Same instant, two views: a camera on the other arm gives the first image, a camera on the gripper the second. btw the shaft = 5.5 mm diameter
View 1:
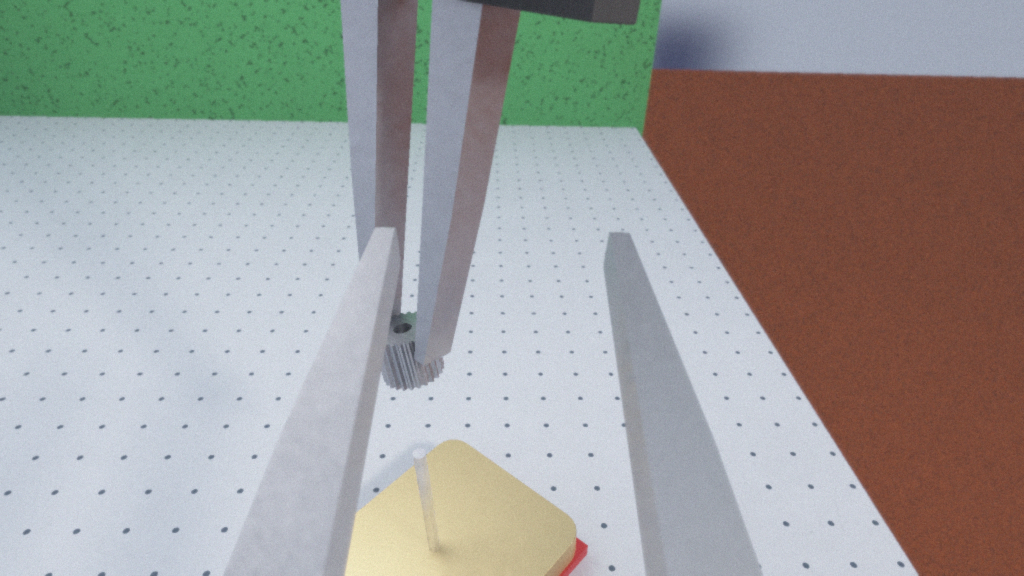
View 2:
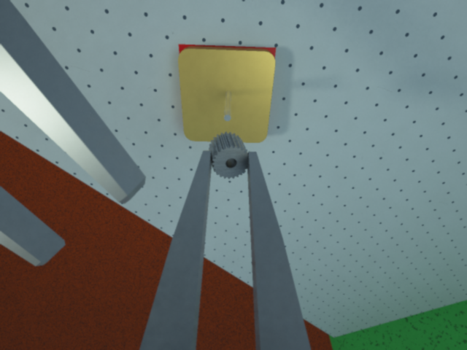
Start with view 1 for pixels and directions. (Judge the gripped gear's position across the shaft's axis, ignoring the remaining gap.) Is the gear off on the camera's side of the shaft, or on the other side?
the other side
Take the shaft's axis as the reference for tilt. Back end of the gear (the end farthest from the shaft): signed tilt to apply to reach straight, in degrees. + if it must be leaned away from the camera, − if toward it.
-9°
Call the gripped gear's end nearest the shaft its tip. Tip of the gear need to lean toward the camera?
No
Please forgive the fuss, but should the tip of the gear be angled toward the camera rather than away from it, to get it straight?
No
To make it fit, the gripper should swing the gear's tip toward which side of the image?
Left
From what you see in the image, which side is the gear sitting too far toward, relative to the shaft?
The right
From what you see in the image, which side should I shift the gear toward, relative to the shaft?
The left
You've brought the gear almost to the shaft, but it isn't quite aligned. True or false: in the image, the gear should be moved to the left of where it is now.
True
